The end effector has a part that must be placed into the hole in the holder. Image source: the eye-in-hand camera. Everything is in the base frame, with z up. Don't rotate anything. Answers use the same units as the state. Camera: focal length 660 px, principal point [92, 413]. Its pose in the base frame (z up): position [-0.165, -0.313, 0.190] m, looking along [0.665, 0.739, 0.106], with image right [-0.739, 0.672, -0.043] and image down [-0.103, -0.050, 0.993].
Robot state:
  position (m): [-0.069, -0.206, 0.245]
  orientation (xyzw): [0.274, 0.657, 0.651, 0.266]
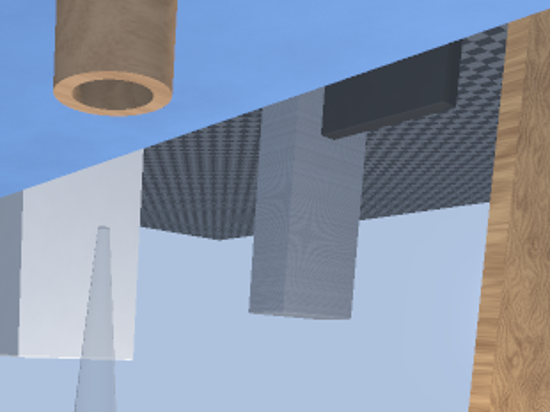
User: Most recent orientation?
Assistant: [0.274, 0.657, 0.651, 0.266]
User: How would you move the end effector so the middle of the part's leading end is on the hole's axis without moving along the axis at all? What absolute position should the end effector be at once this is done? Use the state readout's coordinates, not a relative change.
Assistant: [-0.062, -0.198, 0.245]
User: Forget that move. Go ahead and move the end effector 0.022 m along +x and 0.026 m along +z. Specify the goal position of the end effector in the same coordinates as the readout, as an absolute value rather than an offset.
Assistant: [-0.047, -0.206, 0.271]
